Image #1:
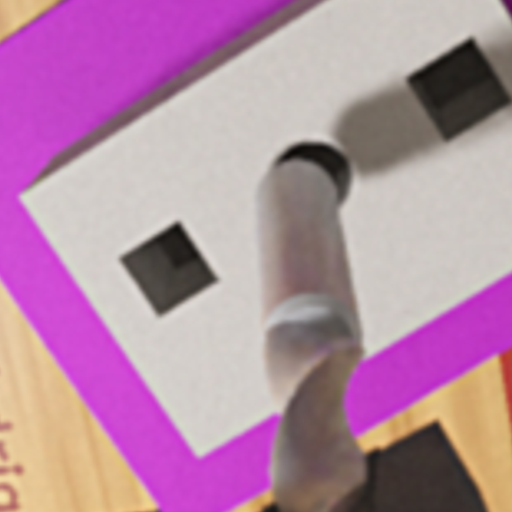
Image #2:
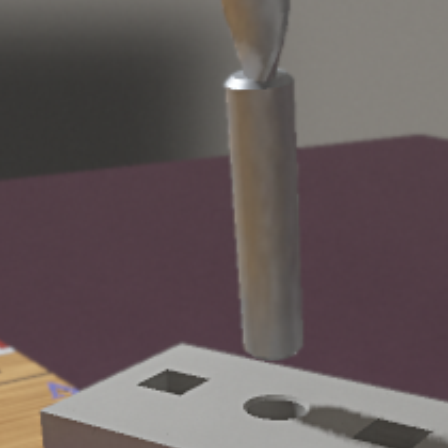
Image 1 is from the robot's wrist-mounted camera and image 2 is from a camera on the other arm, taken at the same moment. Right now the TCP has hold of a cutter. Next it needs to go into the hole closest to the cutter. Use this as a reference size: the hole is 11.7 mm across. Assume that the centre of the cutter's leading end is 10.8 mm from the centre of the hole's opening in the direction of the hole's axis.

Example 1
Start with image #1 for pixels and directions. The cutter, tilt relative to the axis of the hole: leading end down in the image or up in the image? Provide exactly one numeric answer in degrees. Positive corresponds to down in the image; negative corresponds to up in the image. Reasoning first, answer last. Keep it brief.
Leading end at [295, 197]
50 mm back along its center line: [313, 349]
If it were straight, that would be at [281, 300]
The difference has a component of 49.7 px down in the image
At about 8.76 px/mm, that's 49.7 / 8.76 = 5.7 mm
Its tail end leans asin(5.7 / 50) = 7° that way, so its leading end points up in the image
So: -7

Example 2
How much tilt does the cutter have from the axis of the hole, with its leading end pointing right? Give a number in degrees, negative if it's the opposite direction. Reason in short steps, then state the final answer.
Leading end at [295, 197]
50 mm back along its center line: [313, 349]
If it were straight, that would be at [281, 300]
The difference has a component of 31.9 px right
At about 9.18 px/mm, that's 31.9 / 9.18 = 3.5 mm
Its tail end leans asin(3.5 / 50) = 4° that way, so its leading end points left
So: -4
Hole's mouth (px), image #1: [312, 180]
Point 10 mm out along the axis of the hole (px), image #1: [310, 196]
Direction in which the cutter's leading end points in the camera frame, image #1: [-0.05, -0.30, 0.95]
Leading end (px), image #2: [273, 350]
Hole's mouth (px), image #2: [277, 407]
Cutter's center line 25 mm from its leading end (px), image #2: [266, 219]
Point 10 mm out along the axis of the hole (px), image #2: [278, 357]
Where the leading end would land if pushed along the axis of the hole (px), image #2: [272, 403]
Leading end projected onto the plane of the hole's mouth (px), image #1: [297, 180]

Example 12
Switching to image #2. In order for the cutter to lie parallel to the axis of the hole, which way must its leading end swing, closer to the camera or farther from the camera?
Closer

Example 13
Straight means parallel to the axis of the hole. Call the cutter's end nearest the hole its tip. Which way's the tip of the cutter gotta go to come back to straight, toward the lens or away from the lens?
Toward
